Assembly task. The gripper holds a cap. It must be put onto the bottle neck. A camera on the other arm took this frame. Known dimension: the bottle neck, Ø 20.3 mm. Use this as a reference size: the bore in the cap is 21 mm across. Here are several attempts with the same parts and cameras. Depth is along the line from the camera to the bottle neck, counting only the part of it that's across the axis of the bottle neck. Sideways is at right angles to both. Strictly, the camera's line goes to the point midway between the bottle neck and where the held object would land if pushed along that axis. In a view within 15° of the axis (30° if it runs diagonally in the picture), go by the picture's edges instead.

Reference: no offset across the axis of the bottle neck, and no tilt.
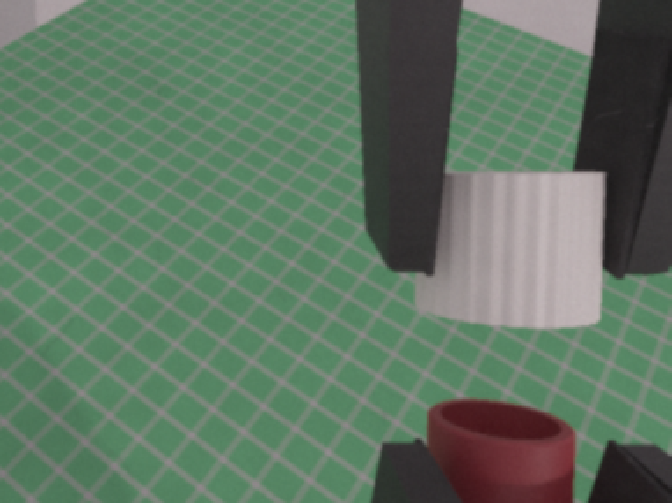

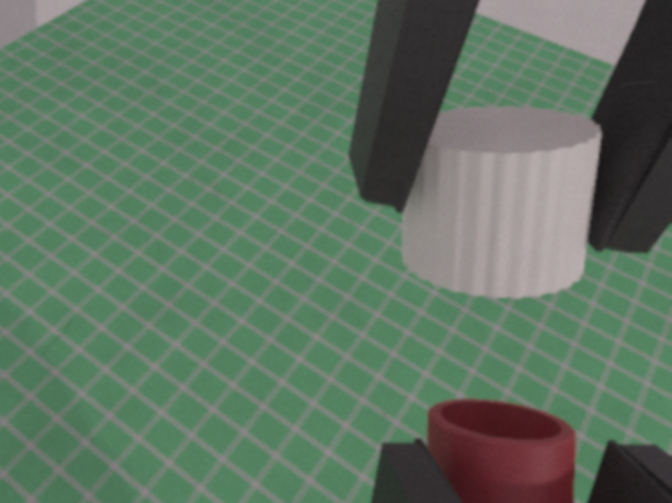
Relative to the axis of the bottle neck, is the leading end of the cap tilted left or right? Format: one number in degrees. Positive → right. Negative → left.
-2.3
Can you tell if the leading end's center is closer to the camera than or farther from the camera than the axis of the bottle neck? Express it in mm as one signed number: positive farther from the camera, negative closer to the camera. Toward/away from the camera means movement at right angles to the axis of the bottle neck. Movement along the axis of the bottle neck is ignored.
0.2
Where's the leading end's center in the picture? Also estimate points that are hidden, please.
[487, 259]

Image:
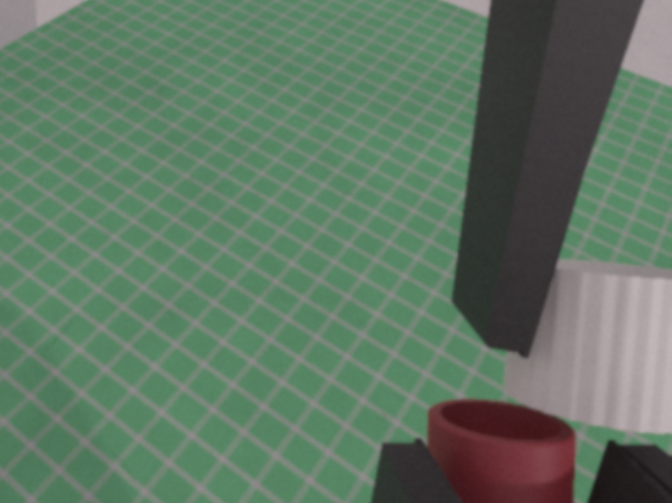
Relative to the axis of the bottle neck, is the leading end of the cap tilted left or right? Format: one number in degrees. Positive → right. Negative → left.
-2.5
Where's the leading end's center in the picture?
[594, 404]
